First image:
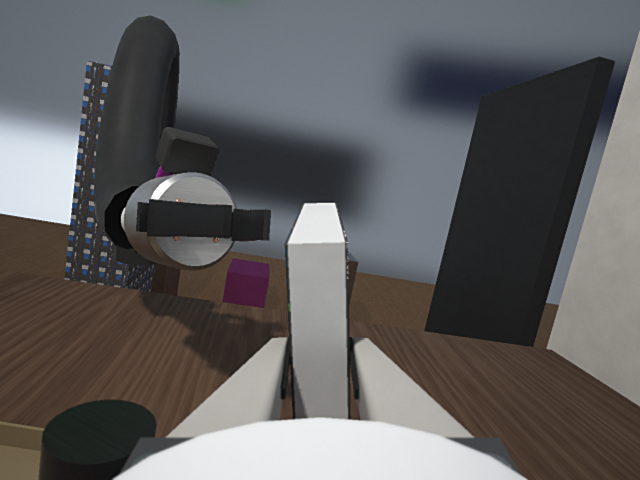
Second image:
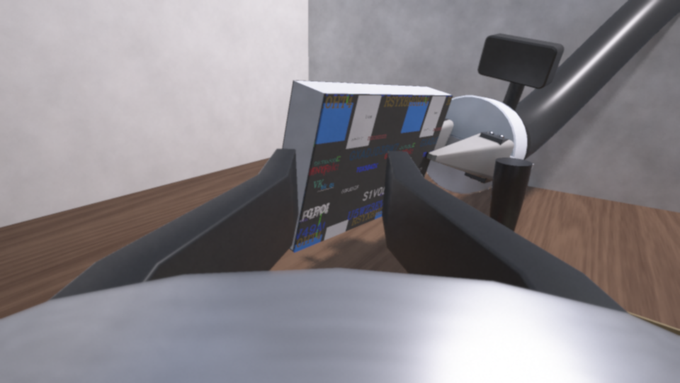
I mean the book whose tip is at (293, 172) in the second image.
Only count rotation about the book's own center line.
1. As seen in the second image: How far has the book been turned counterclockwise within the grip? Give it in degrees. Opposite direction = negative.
-1.6
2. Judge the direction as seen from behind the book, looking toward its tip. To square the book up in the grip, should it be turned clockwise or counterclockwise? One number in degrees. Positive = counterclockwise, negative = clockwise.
-1.6
